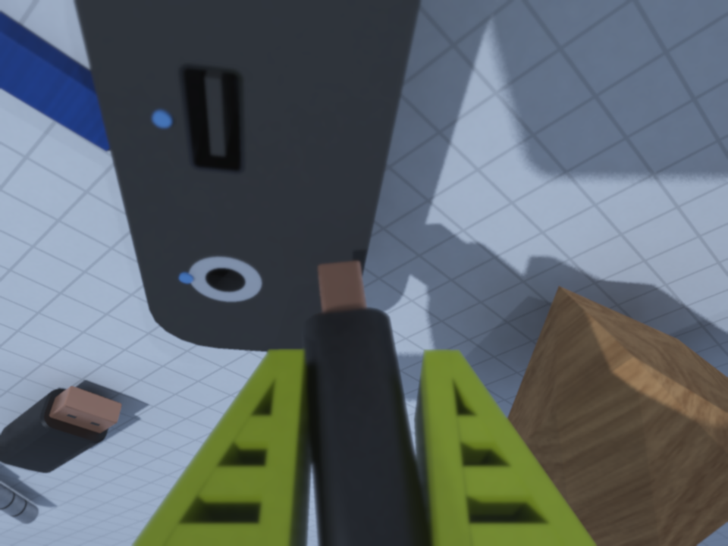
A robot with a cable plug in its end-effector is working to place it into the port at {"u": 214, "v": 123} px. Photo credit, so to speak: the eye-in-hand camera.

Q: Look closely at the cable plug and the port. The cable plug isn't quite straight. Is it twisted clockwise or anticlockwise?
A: anticlockwise
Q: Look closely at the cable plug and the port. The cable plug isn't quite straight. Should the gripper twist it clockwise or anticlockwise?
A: clockwise
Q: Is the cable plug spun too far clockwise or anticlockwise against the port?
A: anticlockwise
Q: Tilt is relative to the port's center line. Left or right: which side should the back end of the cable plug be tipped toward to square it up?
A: Left
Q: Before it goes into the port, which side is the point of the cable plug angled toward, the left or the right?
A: It's angled toward the left.
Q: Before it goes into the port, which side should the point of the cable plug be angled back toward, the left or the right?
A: It should be angled back toward the right.
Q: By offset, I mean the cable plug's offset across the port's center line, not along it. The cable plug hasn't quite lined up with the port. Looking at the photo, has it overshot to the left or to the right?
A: It has overshot to the right.
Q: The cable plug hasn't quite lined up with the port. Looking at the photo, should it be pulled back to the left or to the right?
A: It should be pulled back to the left.
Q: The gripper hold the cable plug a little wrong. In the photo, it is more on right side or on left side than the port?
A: Right side
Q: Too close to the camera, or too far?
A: Too far.
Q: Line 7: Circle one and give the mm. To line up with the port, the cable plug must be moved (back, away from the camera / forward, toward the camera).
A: Forward, toward the camera, 20.3 mm
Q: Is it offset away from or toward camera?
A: Away
